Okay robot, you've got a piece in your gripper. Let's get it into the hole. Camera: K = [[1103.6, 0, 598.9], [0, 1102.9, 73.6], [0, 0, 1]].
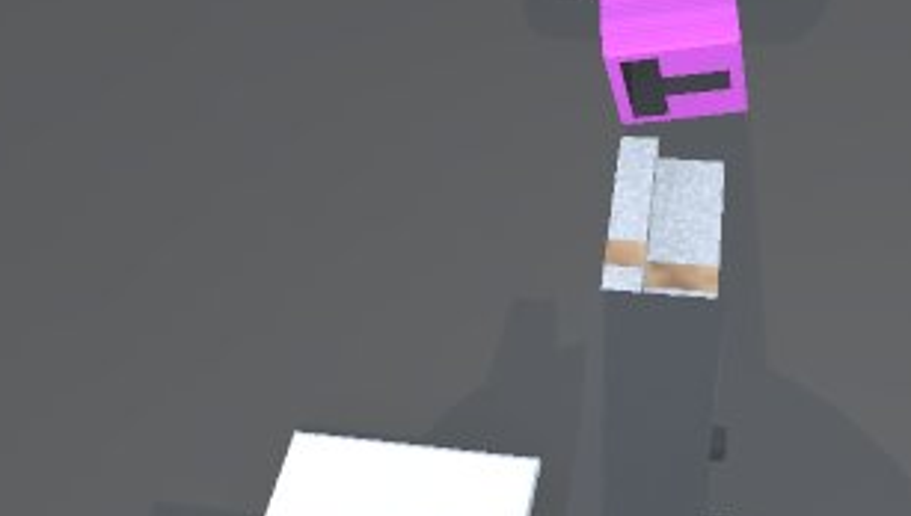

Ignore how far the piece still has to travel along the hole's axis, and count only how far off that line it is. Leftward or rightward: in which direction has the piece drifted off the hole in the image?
Leftward
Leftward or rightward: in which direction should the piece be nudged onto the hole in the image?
Rightward
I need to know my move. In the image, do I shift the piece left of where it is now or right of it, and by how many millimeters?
Right of it, 1.2 mm
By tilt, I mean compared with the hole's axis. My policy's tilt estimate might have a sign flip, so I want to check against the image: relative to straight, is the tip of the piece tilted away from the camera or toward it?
The tip is tilted away from the camera.
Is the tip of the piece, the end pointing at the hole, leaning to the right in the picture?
Yes
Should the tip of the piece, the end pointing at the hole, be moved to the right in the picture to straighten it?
No
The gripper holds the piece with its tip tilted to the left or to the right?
The tip is tilted to the right.
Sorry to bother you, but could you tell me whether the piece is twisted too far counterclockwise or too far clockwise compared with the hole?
Clockwise
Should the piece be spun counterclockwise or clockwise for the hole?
Counterclockwise
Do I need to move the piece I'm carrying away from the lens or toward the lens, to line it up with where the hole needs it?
I need to move it toward the lens.
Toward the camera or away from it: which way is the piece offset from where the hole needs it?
Away
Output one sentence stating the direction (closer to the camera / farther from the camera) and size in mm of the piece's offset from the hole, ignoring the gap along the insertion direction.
The piece is 5.0 mm farther from the camera.
